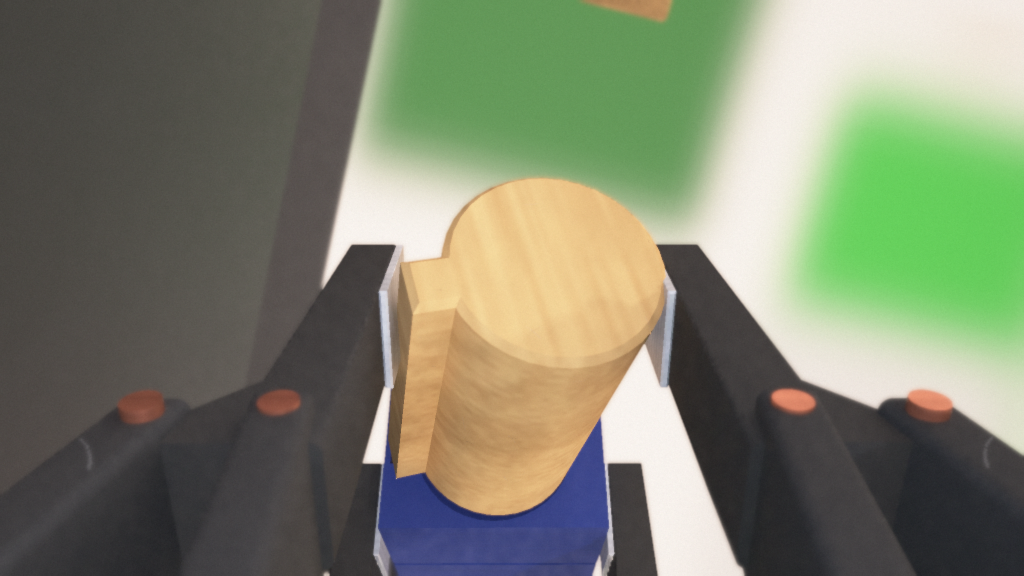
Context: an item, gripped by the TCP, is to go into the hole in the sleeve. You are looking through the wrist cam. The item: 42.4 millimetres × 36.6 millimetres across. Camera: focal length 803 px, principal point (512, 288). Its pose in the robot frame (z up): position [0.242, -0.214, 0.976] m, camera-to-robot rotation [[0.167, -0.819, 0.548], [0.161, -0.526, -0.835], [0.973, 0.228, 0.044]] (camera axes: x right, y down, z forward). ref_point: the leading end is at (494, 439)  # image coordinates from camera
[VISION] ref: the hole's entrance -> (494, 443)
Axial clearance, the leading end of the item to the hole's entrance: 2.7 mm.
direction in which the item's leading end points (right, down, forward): [-0.15, 0.54, 0.83]
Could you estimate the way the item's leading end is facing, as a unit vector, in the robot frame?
[-0.01, -1.00, 0.01]
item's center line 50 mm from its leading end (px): (531, 333)
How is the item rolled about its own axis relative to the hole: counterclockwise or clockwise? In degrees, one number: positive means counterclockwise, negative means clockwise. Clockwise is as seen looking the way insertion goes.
16
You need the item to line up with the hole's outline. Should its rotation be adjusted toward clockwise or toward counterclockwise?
It should be adjusted toward clockwise.
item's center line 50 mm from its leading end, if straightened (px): (490, 329)
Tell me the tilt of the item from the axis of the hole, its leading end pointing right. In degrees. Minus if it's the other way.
-9
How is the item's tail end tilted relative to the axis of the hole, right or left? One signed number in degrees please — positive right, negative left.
9
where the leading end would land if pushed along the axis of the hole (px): (494, 443)
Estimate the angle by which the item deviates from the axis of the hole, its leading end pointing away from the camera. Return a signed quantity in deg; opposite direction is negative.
1
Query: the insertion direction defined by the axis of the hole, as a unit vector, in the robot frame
[0.00, -0.99, 0.16]
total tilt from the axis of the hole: 9 deg
